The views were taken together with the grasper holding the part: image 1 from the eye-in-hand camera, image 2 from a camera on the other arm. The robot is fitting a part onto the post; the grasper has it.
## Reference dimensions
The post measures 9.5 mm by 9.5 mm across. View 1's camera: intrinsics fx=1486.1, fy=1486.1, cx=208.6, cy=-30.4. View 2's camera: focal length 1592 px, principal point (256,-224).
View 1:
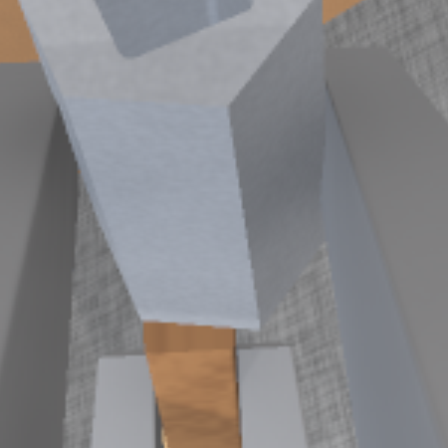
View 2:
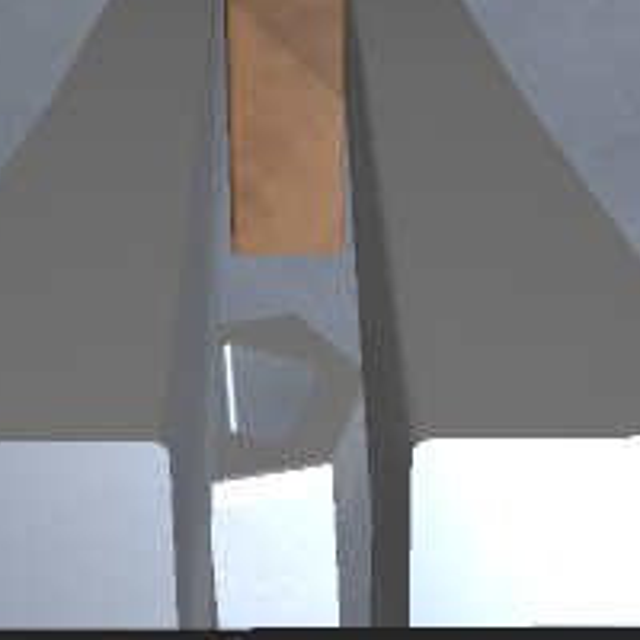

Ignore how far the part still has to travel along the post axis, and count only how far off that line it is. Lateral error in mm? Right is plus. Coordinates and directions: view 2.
-3.4 mm
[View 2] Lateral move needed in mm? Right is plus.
3.4 mm
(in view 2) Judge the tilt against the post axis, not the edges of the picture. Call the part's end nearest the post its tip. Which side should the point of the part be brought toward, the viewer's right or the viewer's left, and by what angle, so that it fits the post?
The viewer's right, 2°
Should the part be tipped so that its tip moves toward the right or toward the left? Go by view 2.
Its tip should move toward the right.
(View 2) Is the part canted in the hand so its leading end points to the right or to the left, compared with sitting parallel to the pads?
Left
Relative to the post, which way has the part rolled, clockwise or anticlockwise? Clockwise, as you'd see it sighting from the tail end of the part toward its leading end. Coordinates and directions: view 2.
Anticlockwise
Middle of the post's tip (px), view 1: (188,307)
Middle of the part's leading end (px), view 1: (212,228)
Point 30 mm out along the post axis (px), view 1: (169,189)
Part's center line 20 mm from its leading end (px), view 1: (193,136)
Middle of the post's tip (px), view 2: (287,217)
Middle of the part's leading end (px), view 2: (253,391)
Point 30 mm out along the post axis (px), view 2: (290,472)
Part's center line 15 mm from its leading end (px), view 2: (261,511)
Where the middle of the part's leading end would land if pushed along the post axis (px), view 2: (248,216)
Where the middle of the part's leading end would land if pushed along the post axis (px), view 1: (219,303)
